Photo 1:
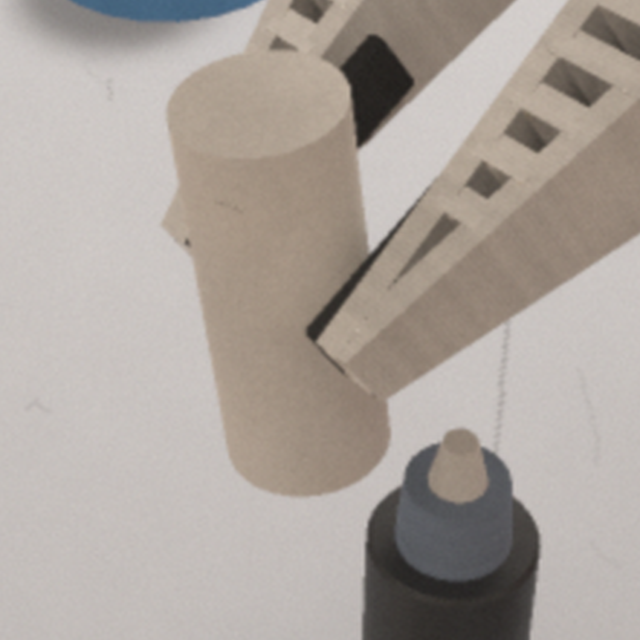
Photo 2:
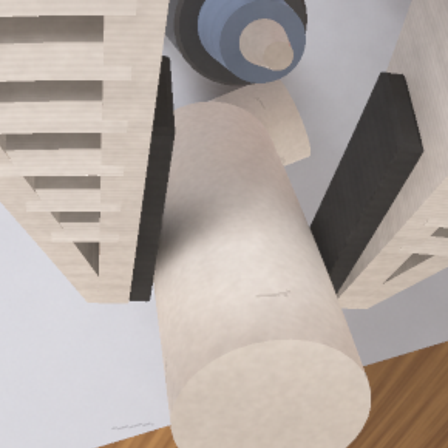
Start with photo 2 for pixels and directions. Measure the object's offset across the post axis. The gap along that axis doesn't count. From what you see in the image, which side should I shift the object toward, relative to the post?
The right
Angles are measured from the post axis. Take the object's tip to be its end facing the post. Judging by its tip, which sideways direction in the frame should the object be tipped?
Left
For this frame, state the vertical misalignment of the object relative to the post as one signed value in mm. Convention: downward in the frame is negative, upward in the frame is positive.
-14.3 mm
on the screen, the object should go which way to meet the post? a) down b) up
b
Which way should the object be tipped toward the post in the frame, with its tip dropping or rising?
dropping
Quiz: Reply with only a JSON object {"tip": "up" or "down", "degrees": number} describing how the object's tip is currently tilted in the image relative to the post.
{"tip": "up", "degrees": 4}
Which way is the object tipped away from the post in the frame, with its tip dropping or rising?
rising
